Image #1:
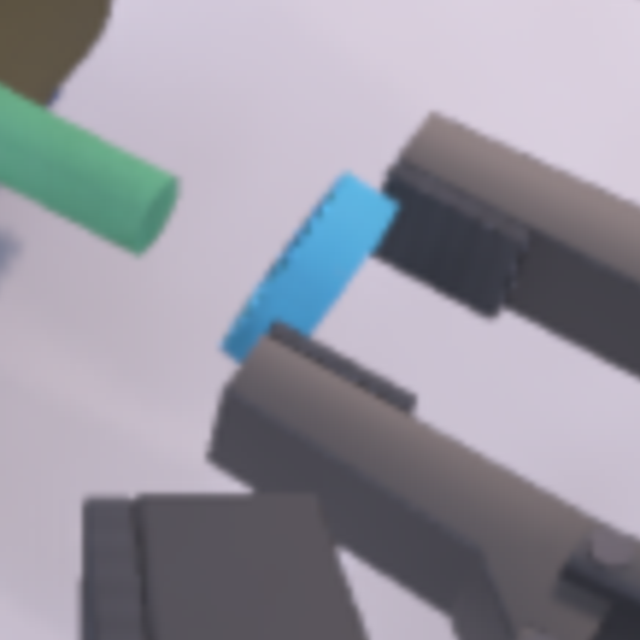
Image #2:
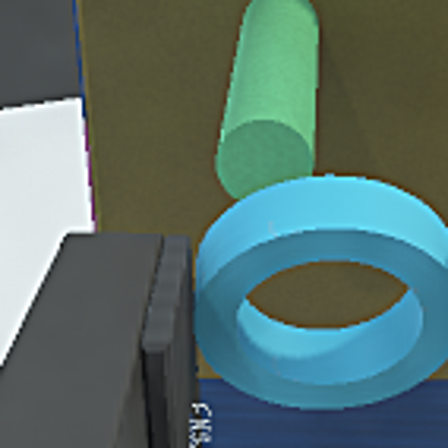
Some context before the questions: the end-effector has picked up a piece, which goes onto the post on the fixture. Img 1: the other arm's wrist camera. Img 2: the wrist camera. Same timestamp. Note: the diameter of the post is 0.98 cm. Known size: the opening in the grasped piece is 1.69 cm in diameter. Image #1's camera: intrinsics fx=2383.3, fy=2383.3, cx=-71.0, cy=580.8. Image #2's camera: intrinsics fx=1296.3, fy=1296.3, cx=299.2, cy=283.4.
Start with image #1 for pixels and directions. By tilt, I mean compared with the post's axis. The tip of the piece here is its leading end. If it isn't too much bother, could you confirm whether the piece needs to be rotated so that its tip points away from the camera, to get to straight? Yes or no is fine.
Yes
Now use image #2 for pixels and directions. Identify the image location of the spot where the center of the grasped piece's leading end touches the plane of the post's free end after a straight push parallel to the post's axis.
[326, 209]
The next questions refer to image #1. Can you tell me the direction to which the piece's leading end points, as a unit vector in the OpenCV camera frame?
[-0.82, -0.57, -0.01]
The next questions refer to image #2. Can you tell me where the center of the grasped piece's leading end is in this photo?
[325, 270]
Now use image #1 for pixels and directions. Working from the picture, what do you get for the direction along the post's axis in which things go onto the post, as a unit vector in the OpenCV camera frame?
[-0.83, -0.49, 0.28]
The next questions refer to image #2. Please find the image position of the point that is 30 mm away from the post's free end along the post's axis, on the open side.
[246, 320]
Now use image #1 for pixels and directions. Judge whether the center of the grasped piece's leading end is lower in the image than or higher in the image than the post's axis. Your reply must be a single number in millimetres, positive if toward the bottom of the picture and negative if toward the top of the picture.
-2.1
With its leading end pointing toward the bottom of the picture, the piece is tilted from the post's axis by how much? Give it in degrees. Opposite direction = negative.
-7
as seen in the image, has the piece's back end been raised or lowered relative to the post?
it's been lowered.
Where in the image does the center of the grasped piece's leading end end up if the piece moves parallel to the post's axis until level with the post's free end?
[182, 208]
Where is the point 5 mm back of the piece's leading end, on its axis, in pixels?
[317, 285]
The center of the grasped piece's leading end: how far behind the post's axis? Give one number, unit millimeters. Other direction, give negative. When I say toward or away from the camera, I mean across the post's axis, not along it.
7.7
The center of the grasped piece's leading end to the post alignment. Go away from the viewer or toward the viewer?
Toward
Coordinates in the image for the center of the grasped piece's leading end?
[281, 260]
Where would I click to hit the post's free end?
[157, 217]
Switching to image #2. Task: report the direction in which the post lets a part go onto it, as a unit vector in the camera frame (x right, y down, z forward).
[0.02, -0.50, 0.87]
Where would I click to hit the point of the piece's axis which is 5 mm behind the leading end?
[328, 310]
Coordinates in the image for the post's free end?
[264, 164]
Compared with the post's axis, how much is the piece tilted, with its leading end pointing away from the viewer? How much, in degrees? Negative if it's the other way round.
-17
